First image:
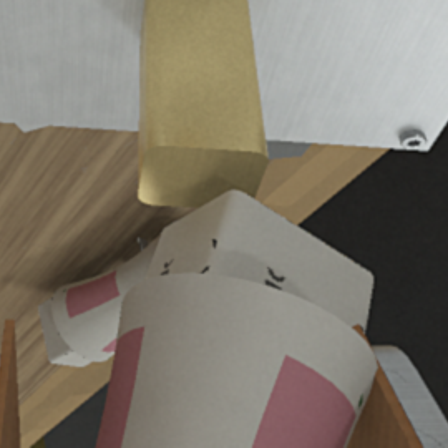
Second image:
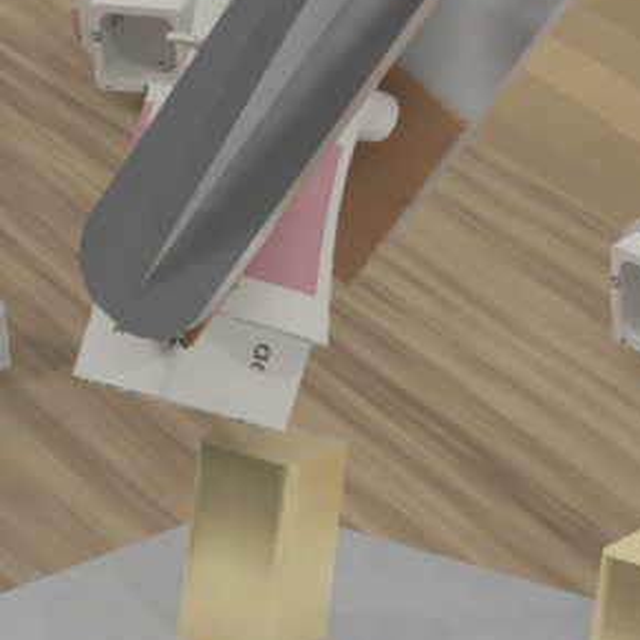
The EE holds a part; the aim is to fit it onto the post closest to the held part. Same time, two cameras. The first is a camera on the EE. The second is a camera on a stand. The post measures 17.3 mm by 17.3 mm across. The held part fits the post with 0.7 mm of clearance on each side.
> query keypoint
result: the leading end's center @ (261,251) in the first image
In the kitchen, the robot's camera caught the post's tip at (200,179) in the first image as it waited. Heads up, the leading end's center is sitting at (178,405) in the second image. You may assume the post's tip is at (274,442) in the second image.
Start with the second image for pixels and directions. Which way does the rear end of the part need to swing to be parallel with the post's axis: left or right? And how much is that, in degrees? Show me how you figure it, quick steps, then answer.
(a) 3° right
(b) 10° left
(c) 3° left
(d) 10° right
Leading end at (178,405)
10 mm back along its center line: (198,340)
If it were straight, that would be at (185,340)
The difference has a component of 12.4 px right
At about 7.0 px/mm, that's 12.4 / 7.0 = 1.8 mm
Its rear end leans asin(1.8 / 10) = 10° that way, so its leading end points left
So: b
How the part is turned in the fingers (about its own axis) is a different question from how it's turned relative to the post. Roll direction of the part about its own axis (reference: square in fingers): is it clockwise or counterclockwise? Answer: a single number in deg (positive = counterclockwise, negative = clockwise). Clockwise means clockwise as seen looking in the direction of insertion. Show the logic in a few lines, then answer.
Across its leading end, its midline runs from (112,387) to (242,422)
Square in the fingers, that would run from (136,393) to (218,416)
So it's rolled about 24° clockwise
So: -24
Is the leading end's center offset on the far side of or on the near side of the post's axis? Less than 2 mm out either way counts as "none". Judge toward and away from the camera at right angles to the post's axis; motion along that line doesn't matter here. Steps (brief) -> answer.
The second image: leading end at (178,405), post at (274,442)
The first image: leading end at (261,251), post at (200,179)
Let g be the gap along the axis, d the offset away from the second image's camera, and s the offset to the right in the second image
s ≈ -14.4 mm
In the second image it looks 4.1 mm out along the axis: 0.96 g + 0.29 d + 0.01 s = 4.1
In the first image it looks 8.4 mm across the axis (right is positive): -0.91 d - 0.41 s = 8.4
Solving: g = 5.2 mm, d = -2.7 mm
So: Near side
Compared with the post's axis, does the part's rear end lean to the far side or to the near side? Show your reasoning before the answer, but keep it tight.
If it were straight, the part would be seen about 73° from end-on
It's seen about 91° from end-on
Its rear end leans 91 - 73 = 18° to the far side, so its leading end points to the near side
So: Far side
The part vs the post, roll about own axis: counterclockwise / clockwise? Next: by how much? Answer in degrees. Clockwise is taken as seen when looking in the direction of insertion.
22° clockwise
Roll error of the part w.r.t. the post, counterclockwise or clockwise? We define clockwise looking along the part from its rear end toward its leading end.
Clockwise
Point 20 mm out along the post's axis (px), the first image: (208,324)
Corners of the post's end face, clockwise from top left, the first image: (145,144), (272,152), (249,211), (136,203)
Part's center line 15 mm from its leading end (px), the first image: (233,349)
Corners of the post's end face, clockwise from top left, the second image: (192,440), (259,417), (355,443), (291,467)
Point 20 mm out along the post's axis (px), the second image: (289,314)
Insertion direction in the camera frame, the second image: [-0.16, 0.97, 0.18]
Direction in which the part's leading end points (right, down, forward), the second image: [-0.25, 0.96, -0.16]
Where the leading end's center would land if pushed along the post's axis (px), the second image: (174,439)
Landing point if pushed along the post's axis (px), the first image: (257,218)
